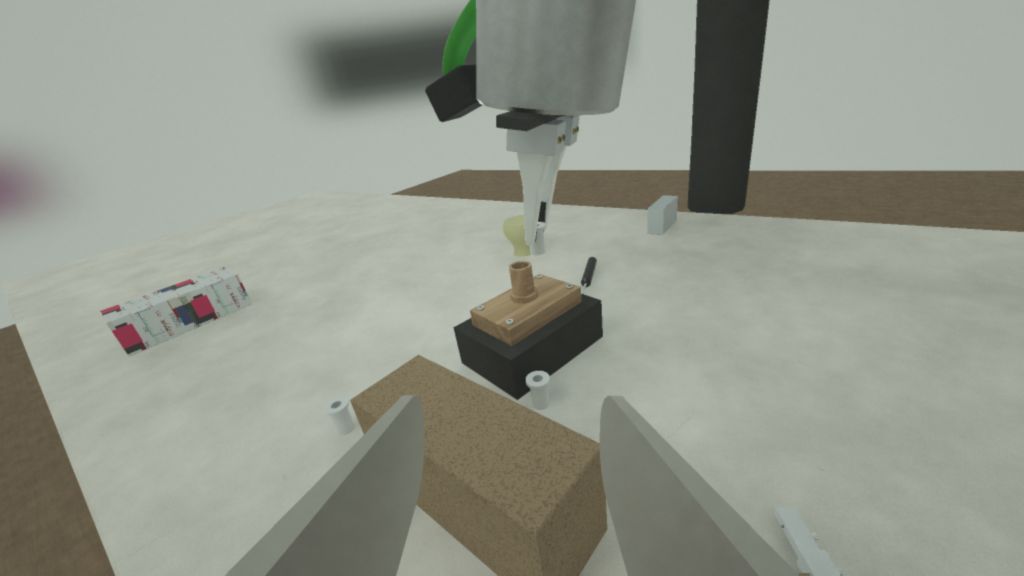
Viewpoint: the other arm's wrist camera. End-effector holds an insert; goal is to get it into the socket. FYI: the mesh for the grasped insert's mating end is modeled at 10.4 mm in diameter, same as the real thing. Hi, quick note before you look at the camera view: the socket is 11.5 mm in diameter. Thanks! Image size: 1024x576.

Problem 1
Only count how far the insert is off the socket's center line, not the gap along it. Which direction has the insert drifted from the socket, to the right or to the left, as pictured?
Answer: It has drifted to the right.
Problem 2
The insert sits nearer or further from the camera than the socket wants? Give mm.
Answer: Further, 14 mm.
